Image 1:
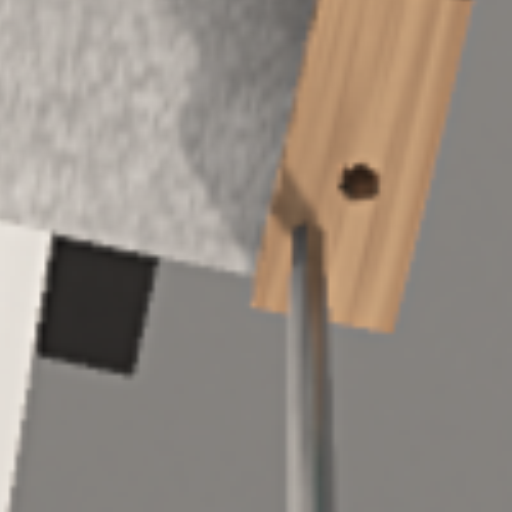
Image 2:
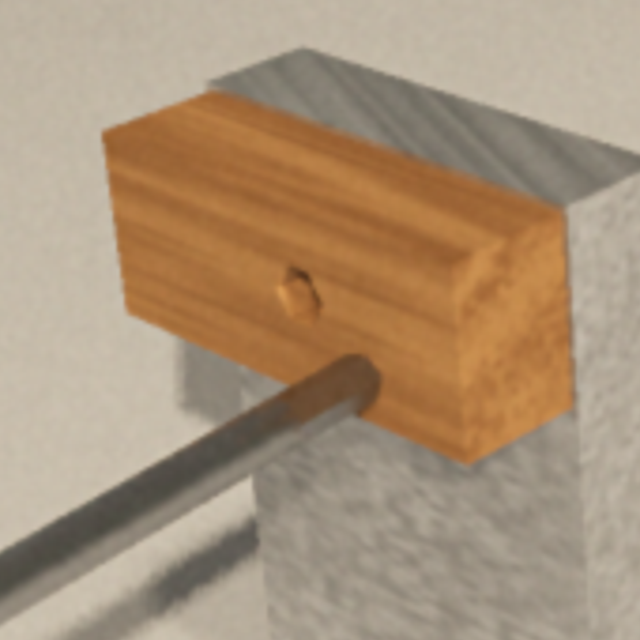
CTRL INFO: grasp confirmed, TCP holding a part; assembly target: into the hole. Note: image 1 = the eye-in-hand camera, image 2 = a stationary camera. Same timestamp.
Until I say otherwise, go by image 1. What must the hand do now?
Tilt the part's back end 10 degrees closer to the camera, pivoting on its leading end. Turn it 12 degrees clockwise, as seen from its back end. Shift the part 6.2 mm right and 6.3 mm closer to the camera. Then slide it straight in.
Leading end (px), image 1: (307, 235)
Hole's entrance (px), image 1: (358, 182)
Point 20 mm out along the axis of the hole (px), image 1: (363, 242)
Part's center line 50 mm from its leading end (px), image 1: (312, 493)
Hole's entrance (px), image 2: (298, 296)
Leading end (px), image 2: (363, 375)
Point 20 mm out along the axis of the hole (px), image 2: (93, 389)
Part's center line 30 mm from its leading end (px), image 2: (89, 536)
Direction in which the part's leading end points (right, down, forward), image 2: [0.53, -0.33, 0.78]
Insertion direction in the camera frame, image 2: [0.66, -0.34, 0.67]
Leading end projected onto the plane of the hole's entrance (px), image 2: (368, 373)
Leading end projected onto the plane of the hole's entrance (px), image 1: (307, 234)
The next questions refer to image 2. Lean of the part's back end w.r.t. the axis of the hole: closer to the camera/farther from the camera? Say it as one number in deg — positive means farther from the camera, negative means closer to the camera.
-9
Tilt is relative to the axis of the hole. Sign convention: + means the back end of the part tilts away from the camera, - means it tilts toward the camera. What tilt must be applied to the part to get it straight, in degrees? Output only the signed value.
+9
